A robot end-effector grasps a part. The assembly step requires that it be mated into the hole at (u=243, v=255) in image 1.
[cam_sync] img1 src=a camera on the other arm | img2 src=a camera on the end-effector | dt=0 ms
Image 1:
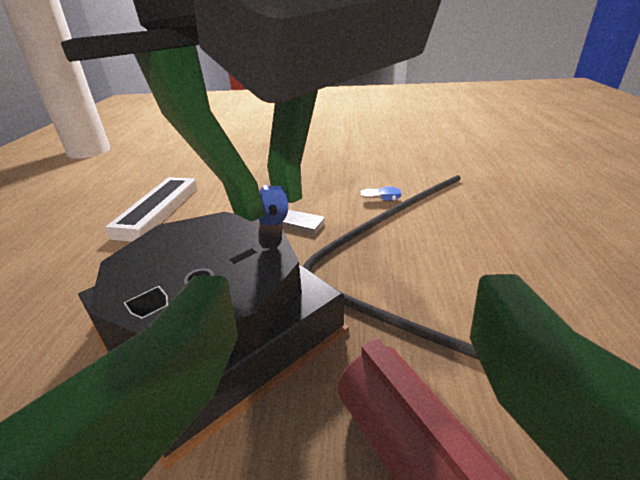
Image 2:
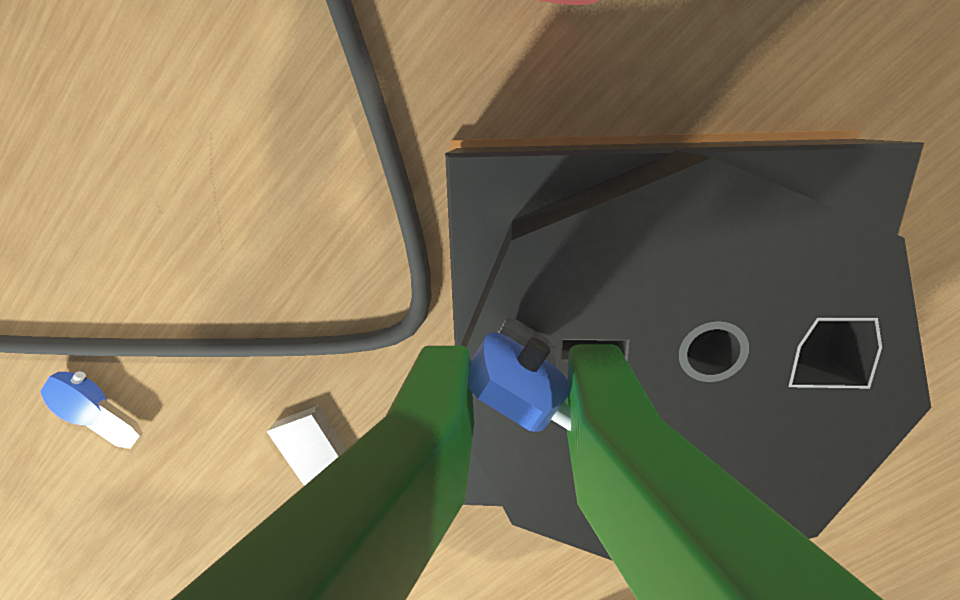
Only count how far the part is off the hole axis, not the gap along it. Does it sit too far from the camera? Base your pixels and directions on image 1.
Yes.

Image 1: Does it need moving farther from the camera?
No.

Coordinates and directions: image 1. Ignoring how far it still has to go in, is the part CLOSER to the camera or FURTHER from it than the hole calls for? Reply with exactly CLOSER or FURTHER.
FURTHER

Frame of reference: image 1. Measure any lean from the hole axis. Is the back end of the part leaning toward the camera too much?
Yes

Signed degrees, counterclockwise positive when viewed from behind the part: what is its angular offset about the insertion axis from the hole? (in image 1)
-30

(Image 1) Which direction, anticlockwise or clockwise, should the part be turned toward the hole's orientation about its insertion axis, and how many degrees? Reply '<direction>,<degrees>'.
anticlockwise,30

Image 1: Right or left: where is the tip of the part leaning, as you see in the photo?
left

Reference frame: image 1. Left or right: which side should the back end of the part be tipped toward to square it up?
Left

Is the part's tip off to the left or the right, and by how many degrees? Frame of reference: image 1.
The left, 9°

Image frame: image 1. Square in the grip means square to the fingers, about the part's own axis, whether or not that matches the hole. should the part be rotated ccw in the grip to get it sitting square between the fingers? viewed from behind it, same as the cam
yes

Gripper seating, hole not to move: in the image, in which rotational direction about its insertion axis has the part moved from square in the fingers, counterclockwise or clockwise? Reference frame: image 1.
Clockwise

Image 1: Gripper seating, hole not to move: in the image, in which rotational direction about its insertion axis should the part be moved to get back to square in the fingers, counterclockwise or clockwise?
Counterclockwise

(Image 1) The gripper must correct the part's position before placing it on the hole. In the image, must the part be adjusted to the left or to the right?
To the left
